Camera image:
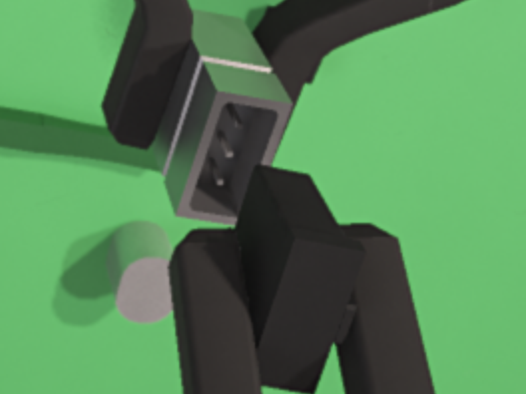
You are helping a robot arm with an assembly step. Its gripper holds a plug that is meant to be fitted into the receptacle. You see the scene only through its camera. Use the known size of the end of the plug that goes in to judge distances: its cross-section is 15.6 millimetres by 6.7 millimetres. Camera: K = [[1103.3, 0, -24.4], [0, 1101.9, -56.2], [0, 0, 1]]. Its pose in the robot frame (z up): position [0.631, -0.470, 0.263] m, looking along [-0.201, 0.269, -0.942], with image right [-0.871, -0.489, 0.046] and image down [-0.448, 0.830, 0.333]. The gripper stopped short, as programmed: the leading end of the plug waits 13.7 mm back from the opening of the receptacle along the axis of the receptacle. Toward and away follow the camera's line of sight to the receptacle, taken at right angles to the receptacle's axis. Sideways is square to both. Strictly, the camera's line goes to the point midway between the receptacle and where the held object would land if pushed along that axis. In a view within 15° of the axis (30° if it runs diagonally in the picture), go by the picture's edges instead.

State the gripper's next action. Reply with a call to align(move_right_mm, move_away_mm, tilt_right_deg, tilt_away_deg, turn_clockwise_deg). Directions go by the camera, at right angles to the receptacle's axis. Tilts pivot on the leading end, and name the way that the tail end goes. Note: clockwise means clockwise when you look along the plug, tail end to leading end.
align(-0.1, 0.1, 0, 5, 0)

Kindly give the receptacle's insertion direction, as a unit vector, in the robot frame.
[0.01, -0.04, -1.00]

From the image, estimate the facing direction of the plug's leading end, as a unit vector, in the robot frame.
[-0.07, 0.01, -1.00]

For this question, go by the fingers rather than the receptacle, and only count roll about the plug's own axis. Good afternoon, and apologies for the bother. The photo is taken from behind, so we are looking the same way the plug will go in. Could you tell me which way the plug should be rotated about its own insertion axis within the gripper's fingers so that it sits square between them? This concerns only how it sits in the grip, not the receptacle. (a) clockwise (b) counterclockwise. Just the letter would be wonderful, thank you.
b

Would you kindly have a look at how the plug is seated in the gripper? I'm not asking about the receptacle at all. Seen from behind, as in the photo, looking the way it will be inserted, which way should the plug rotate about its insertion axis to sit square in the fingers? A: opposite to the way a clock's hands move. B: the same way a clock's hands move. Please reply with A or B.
A
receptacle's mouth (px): [232, 161]
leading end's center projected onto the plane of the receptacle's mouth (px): [233, 160]
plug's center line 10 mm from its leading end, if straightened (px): [289, 285]
